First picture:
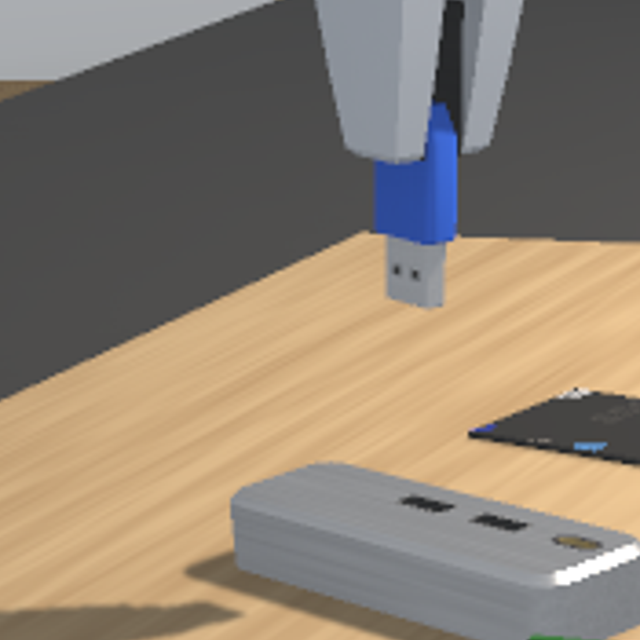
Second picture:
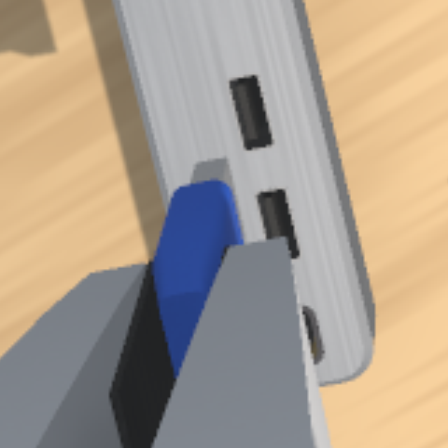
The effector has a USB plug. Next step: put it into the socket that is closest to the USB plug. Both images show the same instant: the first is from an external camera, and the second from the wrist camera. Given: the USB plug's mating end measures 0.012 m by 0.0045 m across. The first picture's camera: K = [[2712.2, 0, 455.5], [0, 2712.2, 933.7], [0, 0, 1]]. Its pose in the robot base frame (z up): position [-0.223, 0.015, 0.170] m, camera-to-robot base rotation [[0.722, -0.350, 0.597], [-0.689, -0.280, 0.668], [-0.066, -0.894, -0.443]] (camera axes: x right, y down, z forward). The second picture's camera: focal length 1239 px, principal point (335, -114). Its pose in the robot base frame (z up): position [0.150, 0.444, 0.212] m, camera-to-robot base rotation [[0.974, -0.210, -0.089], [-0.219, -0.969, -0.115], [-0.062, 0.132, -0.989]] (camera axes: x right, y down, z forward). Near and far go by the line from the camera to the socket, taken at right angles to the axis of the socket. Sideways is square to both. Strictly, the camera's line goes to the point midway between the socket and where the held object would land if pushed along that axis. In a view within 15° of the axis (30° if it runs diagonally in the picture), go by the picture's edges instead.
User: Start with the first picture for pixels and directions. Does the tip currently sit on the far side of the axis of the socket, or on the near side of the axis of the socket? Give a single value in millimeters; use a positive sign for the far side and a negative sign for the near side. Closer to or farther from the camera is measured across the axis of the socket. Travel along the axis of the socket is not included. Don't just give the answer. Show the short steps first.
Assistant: The first picture: tip at (414, 301), socket at (426, 504)
The second picture: tip at (220, 200), socket at (251, 112)
Let g be the gap along the axis, d the offset away from the first picture's camera, and s the offset to the right in the first picture
s ≈ 0.7 mm
In the first picture it looks 36.9 mm out along the axis: 0.95 g + 0.3 d = 36.9
In the second picture it looks 12.3 mm out along the axis: 0.33 g - 0.94 d + 0.11 s = 12.3
Solving: g = 38.7 mm, d = 0.6 mm
Answer: 0.6
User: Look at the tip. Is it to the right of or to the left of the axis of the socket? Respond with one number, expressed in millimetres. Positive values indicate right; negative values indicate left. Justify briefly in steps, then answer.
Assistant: Tip at (414, 301), socket at (426, 504)
Gap along the axis ≈ 38.5 mm
Pushed straight in, it lands at (429, 503)
Its miss has a component of 3.4 px right
Scale that way ≈ 5.24 px/mm
Offset = 3.4 / 5.24 = 0.6 mm
Answer: 0.6
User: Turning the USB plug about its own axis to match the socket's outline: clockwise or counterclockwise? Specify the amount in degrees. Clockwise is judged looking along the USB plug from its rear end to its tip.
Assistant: 2° counterclockwise
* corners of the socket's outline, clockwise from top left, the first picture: (394, 501), (413, 495), (457, 506), (438, 513)
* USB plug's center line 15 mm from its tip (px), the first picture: (415, 219)
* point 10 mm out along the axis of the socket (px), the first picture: (422, 453)
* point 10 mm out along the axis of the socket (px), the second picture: (242, 132)
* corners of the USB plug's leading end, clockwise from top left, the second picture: (194, 162), (227, 156), (245, 237), (213, 243)
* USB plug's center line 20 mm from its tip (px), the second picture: (206, 270)
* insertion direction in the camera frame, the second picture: [0.06, -0.13, 0.99]
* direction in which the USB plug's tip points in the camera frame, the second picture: [-0.01, -0.17, 0.99]
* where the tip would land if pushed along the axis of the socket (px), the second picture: (256, 111)
